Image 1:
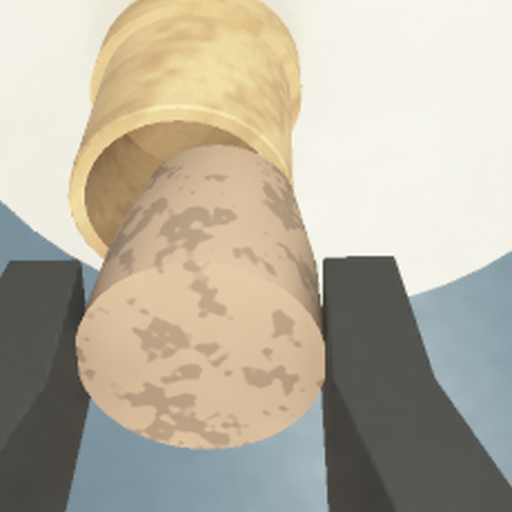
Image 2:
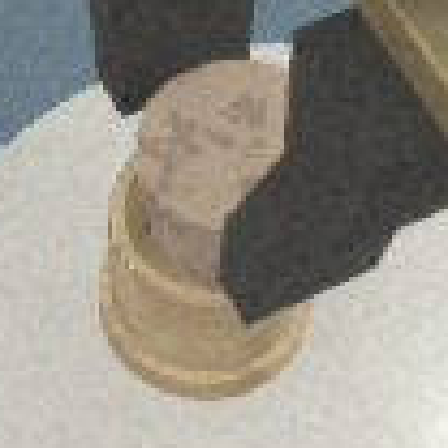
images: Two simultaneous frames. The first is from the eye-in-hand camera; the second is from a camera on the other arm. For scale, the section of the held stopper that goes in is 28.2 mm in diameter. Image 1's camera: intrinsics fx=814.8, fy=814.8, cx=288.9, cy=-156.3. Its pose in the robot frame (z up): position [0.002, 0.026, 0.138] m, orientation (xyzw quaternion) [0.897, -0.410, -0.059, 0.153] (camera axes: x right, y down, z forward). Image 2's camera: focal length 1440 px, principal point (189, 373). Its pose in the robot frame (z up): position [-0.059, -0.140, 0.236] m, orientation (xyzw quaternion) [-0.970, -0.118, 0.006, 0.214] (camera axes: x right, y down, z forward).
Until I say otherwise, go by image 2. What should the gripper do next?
Shift the held stopper 4 mm left and 5 mm to the far side. Then slide it straight in.
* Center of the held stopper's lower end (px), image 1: (220, 208)
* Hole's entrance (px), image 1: (181, 201)
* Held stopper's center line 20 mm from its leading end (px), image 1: (204, 330)
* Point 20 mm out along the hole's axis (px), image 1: (164, 318)
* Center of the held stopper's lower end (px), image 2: (234, 233)
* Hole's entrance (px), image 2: (213, 211)
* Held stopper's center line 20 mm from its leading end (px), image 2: (240, 159)
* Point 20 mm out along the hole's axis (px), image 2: (221, 140)
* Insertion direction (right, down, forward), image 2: [-0.04, 0.42, 0.91]
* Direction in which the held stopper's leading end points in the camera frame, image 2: [-0.02, 0.44, 0.90]
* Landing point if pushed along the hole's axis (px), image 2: (233, 239)
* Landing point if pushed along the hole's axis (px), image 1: (221, 198)
